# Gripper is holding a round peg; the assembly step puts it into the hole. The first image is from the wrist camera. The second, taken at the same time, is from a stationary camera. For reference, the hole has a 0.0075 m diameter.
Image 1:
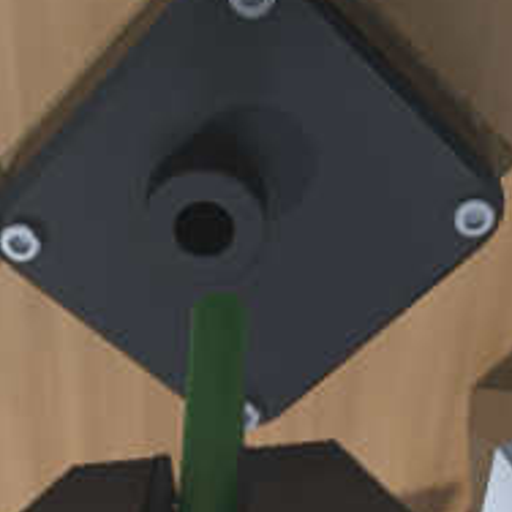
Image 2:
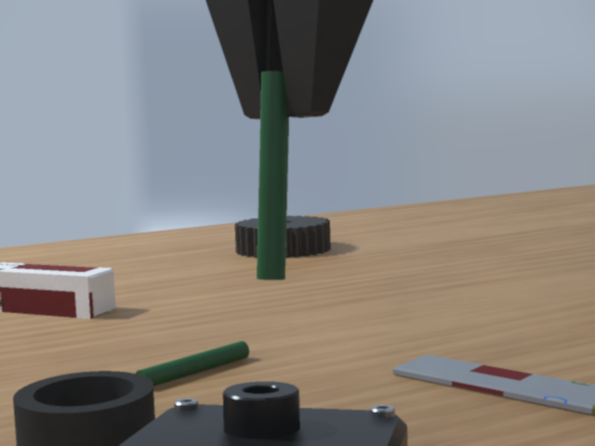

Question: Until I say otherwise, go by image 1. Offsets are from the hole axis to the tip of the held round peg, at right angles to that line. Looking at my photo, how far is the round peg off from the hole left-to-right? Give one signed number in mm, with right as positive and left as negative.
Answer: +2.3 mm

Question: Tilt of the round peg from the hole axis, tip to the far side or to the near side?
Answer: Far side

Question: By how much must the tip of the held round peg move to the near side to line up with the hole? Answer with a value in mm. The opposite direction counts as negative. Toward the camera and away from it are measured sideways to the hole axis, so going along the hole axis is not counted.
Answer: -1.6

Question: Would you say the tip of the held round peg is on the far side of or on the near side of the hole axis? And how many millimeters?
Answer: Near side, 1.6 mm
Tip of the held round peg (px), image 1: (219, 315)
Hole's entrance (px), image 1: (204, 230)
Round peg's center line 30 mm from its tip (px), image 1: (212, 474)
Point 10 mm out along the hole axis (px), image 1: (201, 269)
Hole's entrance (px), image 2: (261, 389)
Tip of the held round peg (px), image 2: (270, 278)
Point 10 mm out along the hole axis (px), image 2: (260, 340)
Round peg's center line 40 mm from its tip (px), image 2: (275, 79)
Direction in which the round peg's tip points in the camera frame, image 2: [-0.03, 1.00, 0.04]
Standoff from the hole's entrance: 22.8 mm
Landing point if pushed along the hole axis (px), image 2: (273, 390)
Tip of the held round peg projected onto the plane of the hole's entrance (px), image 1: (223, 220)
